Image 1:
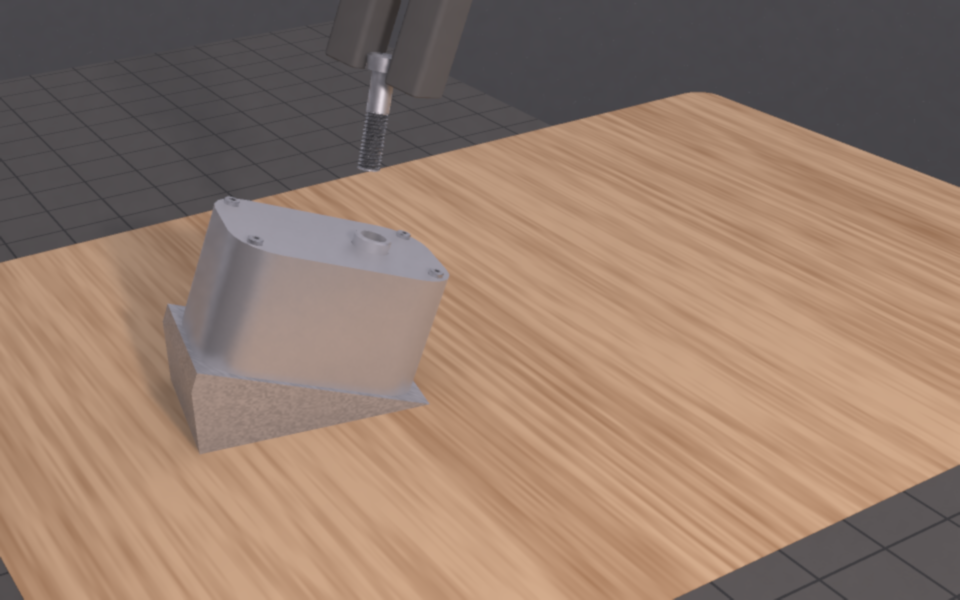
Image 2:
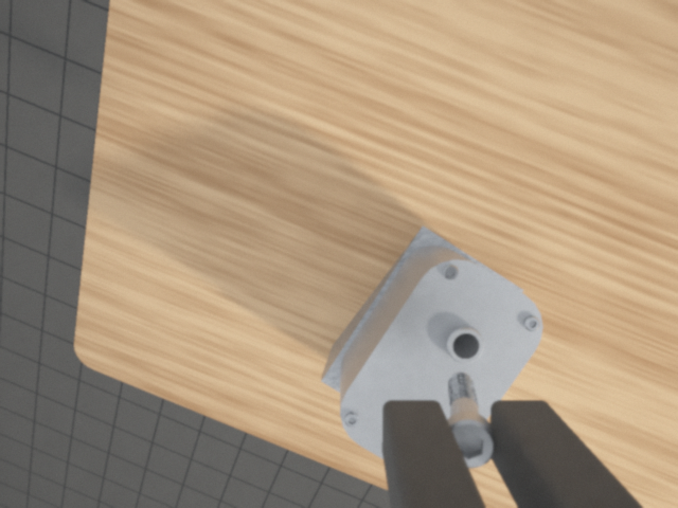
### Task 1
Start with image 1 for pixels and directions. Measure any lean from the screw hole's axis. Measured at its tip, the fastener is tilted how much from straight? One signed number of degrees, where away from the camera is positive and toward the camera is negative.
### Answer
-6°

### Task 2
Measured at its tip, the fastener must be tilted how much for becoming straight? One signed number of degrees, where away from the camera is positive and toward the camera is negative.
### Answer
+6°

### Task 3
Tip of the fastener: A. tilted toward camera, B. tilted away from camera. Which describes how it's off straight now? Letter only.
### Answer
A

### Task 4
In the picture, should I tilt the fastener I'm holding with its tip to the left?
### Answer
Yes

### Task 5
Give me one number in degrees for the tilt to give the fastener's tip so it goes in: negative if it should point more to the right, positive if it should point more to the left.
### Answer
+9°

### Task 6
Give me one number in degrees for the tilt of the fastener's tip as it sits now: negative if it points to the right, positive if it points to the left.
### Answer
-9°

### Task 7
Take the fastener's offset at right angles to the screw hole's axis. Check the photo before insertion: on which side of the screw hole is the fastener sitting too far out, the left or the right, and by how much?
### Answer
The left, 6 mm

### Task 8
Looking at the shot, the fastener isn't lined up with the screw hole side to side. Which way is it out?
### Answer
Left

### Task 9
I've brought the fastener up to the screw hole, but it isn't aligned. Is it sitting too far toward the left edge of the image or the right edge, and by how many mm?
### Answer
The left edge, 6 mm
